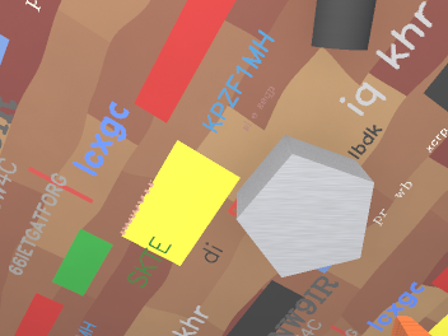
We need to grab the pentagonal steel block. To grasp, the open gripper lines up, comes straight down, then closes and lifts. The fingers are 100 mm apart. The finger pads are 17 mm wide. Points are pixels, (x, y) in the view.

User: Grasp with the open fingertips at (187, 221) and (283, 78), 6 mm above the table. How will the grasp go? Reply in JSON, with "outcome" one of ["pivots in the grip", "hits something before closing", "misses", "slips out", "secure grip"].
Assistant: {"outcome": "misses"}
